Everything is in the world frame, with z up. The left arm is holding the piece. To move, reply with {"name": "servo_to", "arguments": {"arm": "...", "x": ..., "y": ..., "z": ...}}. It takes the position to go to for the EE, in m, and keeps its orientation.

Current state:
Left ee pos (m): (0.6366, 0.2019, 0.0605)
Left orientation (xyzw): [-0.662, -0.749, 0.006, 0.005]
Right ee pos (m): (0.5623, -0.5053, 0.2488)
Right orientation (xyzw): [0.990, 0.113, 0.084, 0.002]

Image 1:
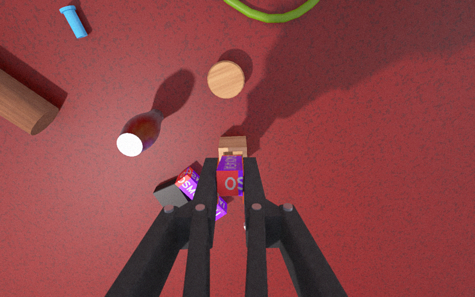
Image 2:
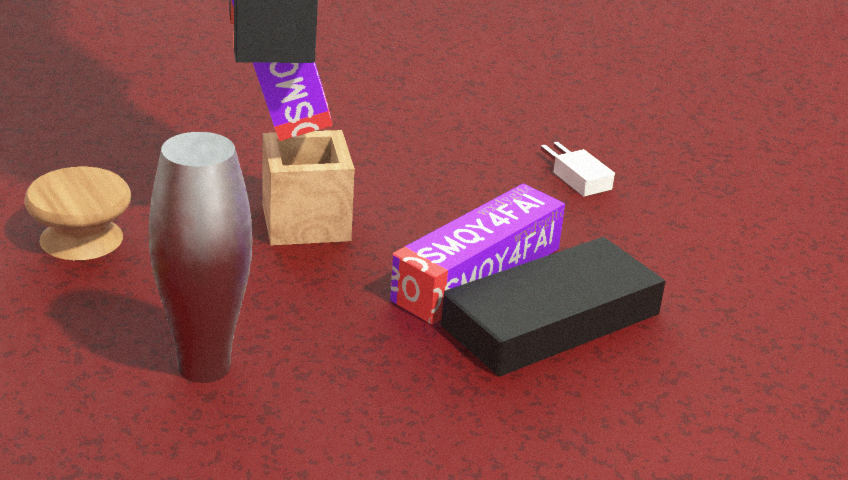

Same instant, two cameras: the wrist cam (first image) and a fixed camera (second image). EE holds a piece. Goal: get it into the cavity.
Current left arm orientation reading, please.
[-0.662, -0.749, 0.006, 0.005]
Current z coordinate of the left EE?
0.0605
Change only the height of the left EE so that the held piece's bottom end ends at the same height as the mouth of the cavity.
{"name": "servo_to", "arguments": {"arm": "left", "x": 0.6366, "y": 0.2019, "z": 0.0505}}
